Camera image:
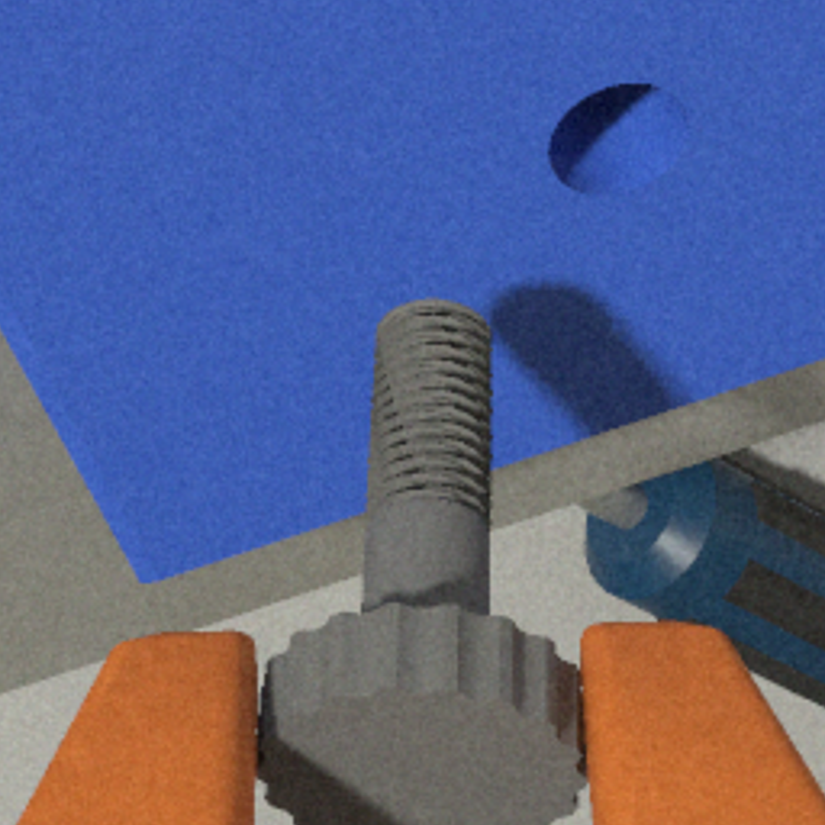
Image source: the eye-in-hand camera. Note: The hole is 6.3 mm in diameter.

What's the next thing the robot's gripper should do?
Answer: Swing the grasped part's back end 15° right, pivoting on its leading end. Shift the grasped part 10 mm right. Then push it straight in.

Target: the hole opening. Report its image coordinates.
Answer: (618, 140)

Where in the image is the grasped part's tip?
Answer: (433, 334)

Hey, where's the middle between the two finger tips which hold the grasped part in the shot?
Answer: (418, 655)

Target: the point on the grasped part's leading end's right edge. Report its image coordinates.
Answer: (490, 325)

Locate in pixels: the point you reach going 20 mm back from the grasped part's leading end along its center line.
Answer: (421, 751)

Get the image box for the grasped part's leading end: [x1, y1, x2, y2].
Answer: [376, 296, 491, 371]

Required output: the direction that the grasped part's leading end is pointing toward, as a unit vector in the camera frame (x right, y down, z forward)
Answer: [0.06, -0.75, 0.66]

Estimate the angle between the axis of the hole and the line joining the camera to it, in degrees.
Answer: 43°

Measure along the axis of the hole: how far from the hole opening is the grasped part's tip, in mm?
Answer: 8 mm

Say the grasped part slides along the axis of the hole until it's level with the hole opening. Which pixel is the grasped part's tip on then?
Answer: (396, 214)

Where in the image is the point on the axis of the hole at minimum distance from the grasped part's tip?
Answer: (668, 257)

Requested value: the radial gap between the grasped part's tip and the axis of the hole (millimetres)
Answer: 10 mm
